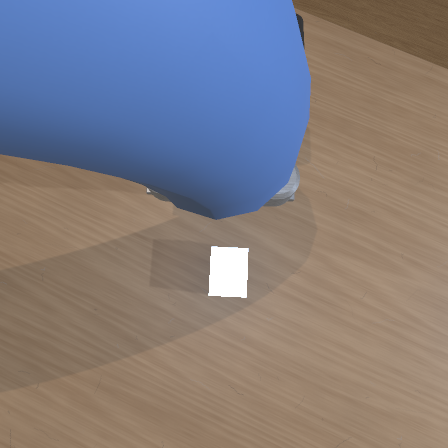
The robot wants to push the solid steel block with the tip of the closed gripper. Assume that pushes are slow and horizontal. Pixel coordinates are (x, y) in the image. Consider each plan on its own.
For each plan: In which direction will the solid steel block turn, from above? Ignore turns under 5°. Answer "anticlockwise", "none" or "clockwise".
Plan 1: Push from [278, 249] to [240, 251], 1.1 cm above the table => anticlockwise
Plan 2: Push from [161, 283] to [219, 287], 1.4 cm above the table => anticlockwise
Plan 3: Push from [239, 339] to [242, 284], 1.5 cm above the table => anticlockwise
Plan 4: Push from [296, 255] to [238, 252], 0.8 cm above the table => anticlockwise
